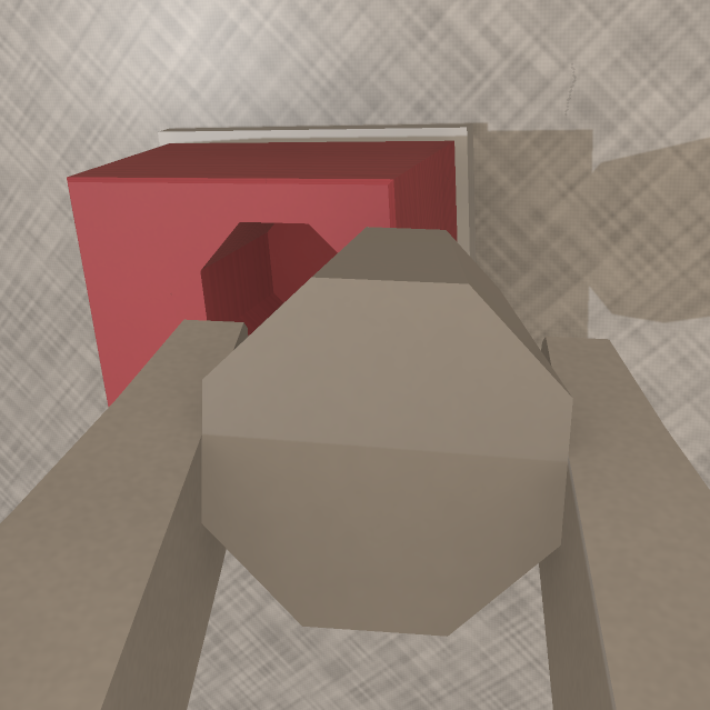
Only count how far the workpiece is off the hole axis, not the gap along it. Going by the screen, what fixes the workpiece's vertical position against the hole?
Bring it lower
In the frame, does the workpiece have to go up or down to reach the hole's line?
It has to go down in the frame.
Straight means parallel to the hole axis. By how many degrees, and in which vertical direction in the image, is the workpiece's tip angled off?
12° down
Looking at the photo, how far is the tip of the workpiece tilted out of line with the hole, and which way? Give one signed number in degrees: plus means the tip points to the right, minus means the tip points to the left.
-17°
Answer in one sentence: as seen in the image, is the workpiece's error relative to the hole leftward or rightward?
Its error is rightward.
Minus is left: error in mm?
24 mm
